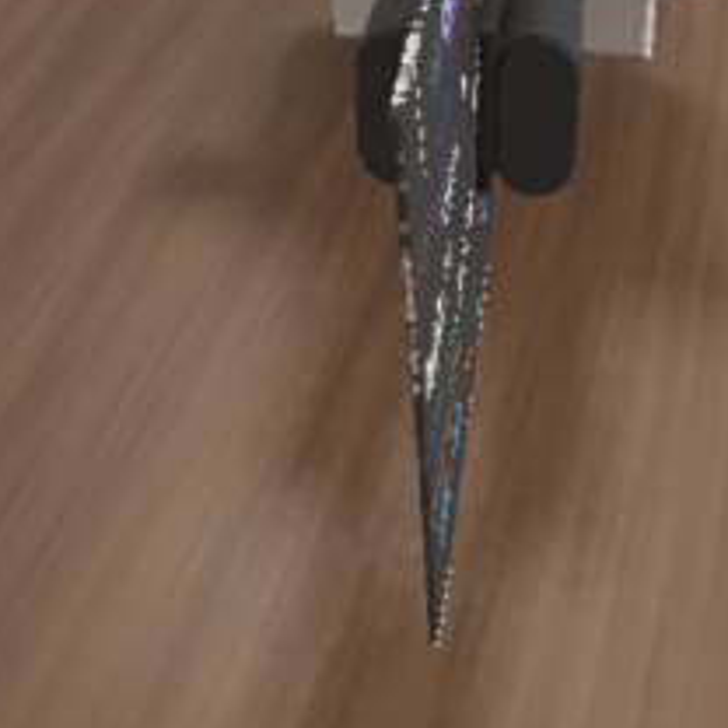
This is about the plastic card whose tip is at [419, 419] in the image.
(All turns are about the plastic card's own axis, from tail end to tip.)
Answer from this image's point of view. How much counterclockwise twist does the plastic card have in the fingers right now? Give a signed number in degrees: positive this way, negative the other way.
4
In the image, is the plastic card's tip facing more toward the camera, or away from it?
Toward
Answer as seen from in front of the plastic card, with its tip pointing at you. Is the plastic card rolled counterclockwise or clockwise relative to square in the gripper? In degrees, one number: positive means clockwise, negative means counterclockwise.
-4
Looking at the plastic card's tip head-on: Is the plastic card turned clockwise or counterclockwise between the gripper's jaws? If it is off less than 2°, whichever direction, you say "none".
Counterclockwise
